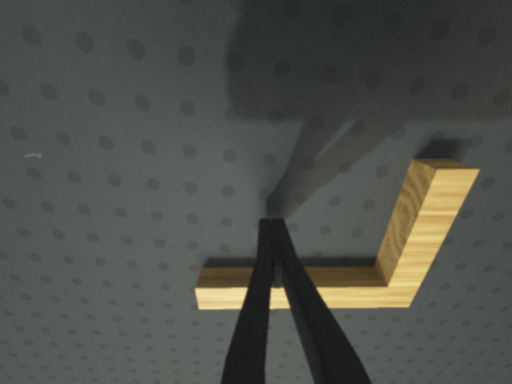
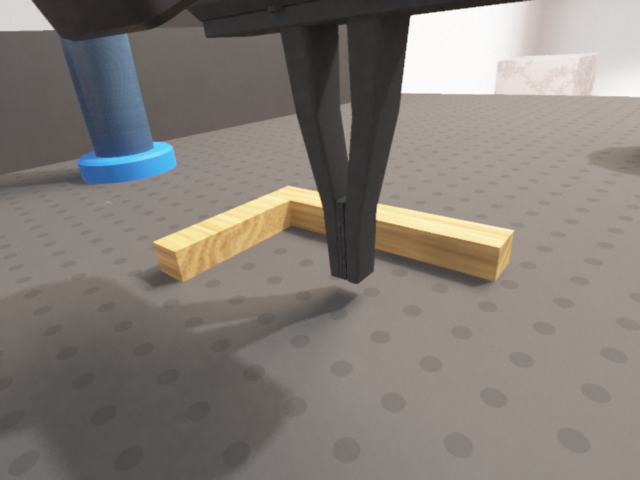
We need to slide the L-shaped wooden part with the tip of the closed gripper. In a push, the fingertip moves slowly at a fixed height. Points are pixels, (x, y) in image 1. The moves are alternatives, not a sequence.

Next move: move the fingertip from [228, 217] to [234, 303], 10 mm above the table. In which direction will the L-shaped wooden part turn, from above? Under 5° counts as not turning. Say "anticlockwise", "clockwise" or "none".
anticlockwise

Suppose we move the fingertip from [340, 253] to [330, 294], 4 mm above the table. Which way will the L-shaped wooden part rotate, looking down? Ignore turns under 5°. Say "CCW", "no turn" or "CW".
no turn

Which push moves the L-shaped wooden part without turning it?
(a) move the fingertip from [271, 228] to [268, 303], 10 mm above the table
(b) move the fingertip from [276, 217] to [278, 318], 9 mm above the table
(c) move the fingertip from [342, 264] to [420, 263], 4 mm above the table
(c)

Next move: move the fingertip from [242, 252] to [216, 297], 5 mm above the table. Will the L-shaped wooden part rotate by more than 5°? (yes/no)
yes

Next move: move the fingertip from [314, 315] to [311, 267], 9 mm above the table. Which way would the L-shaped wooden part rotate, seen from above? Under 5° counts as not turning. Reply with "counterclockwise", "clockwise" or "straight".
clockwise

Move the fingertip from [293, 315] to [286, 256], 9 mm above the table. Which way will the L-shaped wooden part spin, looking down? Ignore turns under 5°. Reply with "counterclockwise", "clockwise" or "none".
clockwise

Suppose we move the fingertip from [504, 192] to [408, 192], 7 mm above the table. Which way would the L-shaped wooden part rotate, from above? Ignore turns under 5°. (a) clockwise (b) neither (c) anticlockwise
c

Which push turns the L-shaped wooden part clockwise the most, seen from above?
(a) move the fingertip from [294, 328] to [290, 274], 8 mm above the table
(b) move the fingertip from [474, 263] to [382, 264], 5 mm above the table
(a)

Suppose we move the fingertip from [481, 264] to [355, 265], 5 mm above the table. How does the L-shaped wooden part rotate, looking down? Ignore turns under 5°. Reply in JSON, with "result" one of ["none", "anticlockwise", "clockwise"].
{"result": "none"}

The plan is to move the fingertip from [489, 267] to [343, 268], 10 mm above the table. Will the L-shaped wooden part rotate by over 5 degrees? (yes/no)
no

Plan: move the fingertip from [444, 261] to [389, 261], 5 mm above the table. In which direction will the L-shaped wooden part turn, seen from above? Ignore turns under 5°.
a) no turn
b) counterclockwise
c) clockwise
a

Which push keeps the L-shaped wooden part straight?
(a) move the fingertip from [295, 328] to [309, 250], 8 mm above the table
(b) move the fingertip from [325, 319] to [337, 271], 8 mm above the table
(b)
